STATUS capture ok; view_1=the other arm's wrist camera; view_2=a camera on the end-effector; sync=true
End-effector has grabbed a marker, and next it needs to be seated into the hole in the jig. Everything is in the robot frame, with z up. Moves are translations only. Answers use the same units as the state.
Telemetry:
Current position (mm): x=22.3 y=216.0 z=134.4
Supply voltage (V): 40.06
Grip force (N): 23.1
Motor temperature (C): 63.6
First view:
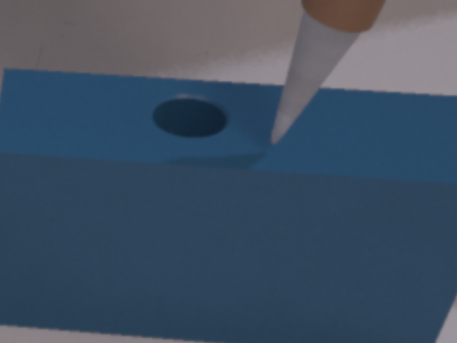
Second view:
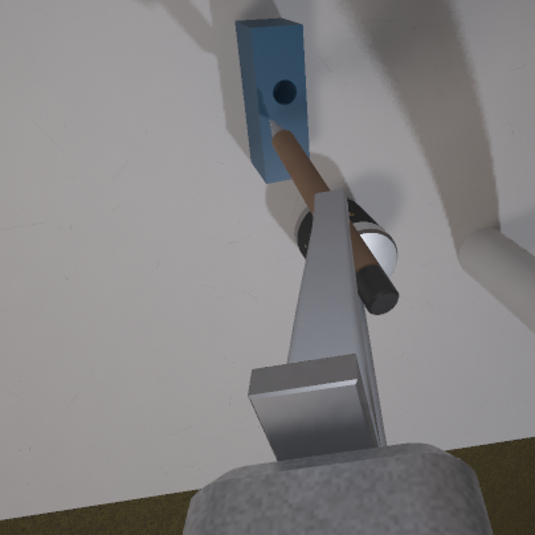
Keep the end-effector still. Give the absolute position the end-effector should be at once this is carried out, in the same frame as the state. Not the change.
x=22.3 y=216.0 z=134.4
